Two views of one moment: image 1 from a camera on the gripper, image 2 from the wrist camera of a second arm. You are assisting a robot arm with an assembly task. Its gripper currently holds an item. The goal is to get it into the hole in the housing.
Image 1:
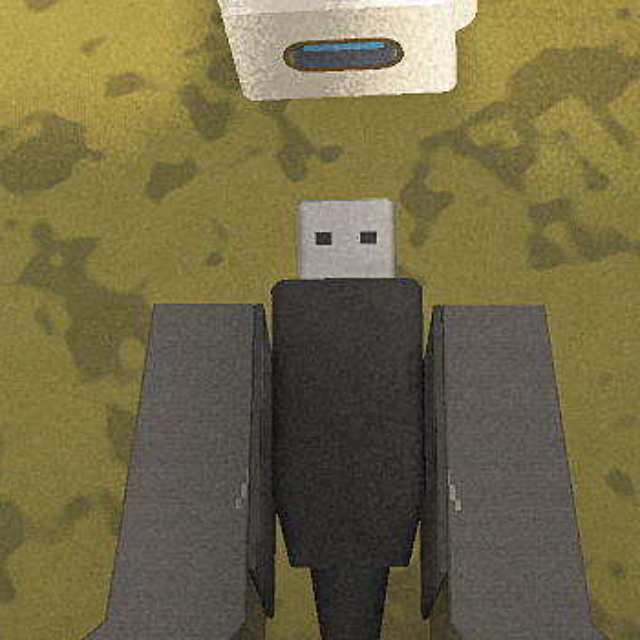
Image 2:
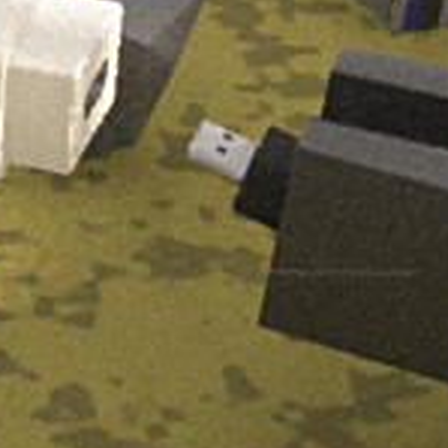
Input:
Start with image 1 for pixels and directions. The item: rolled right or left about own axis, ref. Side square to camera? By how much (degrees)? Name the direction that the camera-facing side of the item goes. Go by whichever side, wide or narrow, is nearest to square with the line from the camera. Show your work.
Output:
Across its leading end, its midline runs from [296, 202] to [395, 201]
Square to the camera, that would run from [296, 202] to [395, 201]
So it's rolled about 0°
=> 0°
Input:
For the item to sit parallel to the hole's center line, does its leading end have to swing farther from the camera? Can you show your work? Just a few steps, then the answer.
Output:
If it were straight, the item would be seen about 61° from end-on
It's seen about 76° from end-on
Its rear end leans 76 - 61 = 15° farther from the camera, so its leading end points closer to the camera
=> Yes
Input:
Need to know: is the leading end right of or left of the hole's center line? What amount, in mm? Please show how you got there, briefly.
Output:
Leading end at [345, 202], hole at [343, 54]
Gap along the axis ≈ 11.8 mm
Pushed straight in, it lands at [346, 82]
Its miss has a component of 3.4 px right
Scale that way ≈ 11.79 px/mm
Offset = 3.4 / 11.79 = 0.3 mm
=> Right, 0.3 mm
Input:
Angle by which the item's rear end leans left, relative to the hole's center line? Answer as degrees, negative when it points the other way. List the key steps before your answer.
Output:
Leading end at [345, 202]
20 mm back along its center line: [348, 444]
If it were straight, that would be at [343, 431]
The difference has a component of 4.8 px right
At about 12.73 px/mm, that's 4.8 / 12.73 = 0.4 mm
Its rear end leans asin(0.4 / 20) = 1° that way, so its leading end points left
=> -1
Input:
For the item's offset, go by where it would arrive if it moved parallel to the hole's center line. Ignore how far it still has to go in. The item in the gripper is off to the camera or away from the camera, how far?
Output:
Away from the camera, 3.9 mm.
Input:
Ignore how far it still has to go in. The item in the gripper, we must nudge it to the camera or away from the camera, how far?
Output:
To the camera, 3.9 mm.
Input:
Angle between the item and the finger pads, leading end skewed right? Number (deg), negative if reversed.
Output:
-1
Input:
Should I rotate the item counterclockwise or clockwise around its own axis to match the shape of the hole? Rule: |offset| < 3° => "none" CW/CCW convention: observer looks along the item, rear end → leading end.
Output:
Counterclockwise
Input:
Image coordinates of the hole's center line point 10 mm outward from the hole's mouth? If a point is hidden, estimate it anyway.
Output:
[342, 158]
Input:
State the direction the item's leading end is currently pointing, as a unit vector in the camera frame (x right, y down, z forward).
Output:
[-0.01, -0.99, 0.13]
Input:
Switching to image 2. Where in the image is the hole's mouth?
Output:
[96, 88]
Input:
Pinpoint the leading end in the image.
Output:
[193, 139]
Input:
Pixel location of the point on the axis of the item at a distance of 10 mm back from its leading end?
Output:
[274, 177]
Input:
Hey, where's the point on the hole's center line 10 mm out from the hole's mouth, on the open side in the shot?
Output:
[182, 105]
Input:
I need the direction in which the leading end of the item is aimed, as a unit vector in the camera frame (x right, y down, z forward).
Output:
[-0.90, -0.43, 0.07]
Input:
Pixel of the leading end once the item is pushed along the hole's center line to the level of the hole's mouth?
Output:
[93, 119]
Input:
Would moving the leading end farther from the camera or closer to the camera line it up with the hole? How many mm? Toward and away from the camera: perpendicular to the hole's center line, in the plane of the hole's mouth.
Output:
Closer, 1.9 mm
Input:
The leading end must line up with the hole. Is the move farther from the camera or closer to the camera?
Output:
Closer
